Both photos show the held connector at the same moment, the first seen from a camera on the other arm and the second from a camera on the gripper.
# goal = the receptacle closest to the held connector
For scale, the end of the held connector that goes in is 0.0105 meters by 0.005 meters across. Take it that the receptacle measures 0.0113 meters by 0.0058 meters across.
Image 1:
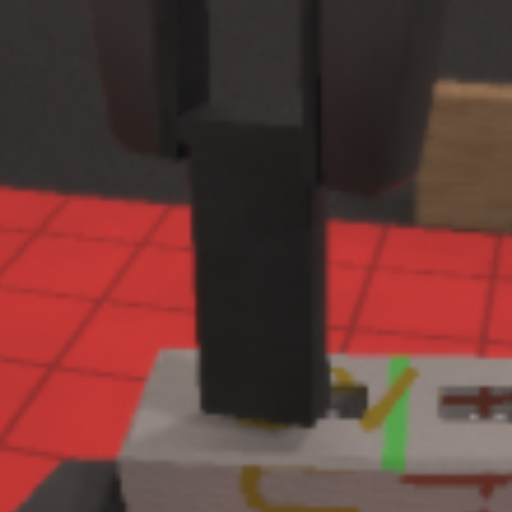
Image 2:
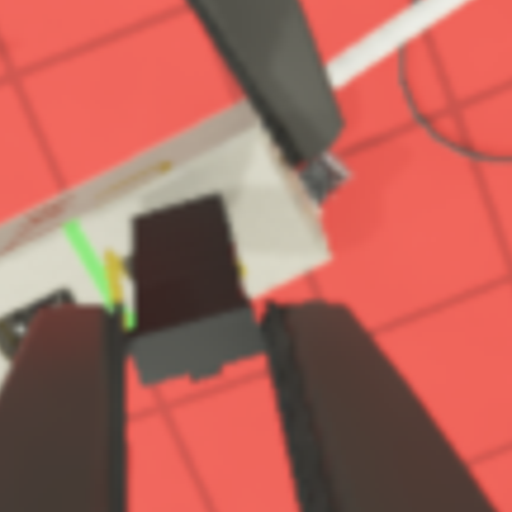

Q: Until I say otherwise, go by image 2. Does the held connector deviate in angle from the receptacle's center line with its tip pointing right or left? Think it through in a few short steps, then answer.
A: Tip at [180, 221]
20 mm back along its center line: [192, 313]
If it were straight, that would be at [178, 289]
The difference has a component of 15.2 px right
At about 10.67 px/mm, that's 15.2 / 10.67 = 1.4 mm
Its rear end leans asin(1.4 / 20) = 4° that way, so its tip points left
Final answer: Left
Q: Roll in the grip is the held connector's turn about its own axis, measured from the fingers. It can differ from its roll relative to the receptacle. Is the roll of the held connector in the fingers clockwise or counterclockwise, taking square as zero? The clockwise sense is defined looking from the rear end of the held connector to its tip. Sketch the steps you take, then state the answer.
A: Across its tip, its midline runs from [134, 234] to [227, 208]
Square in the fingers, that would run from [132, 222] to [228, 221]
So it's rolled about 17° counterclockwise
Final answer: Counterclockwise
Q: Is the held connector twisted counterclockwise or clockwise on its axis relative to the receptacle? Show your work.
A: Across its tip, its midline runs from [134, 234] to [227, 208]
Matched to the receptacle, that would run from [138, 242] to [223, 200]
So it's rolled about 12° clockwise
Final answer: Clockwise
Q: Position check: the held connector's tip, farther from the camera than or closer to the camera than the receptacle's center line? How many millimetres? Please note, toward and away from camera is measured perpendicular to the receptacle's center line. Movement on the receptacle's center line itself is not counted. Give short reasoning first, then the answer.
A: Image 2: tip at [180, 221], receptacle at [174, 259]
Image 1: tip at [265, 409], receptacle at [304, 399]
Let g be the gap along the axis, d the offset away from image 2's camera, and s the offset to the right in image 2
s ≈ 0.5 mm
In image 2 it looks -4.2 mm out along the axis: 0.35 g + 0.94 d = -4.2
In image 1 it looks -0.8 mm out along the axis: 0.82 g + 0.45 d + 0.35 s = -0.8
Solving: g = 1.6 mm, d = -5.1 mm
Final answer: 5.1 mm closer
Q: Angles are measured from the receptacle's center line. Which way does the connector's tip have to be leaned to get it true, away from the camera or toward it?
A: Away
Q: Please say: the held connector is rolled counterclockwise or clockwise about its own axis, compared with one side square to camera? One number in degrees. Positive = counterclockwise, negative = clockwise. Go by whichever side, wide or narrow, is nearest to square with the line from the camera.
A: +10
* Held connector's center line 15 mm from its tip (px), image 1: [260, 248]
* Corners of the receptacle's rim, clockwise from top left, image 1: [247, 379], [369, 383], [365, 420], [238, 415]
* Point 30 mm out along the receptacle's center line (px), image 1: [292, 86]
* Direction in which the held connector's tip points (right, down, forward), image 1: [0.00, 0.98, 0.20]
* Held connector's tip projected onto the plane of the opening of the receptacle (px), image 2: [180, 217]
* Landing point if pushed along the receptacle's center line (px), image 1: [266, 424]
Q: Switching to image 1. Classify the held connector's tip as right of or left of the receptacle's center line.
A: Left
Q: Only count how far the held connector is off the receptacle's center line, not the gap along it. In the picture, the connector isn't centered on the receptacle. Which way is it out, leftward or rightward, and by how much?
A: Leftward, 3.6 mm
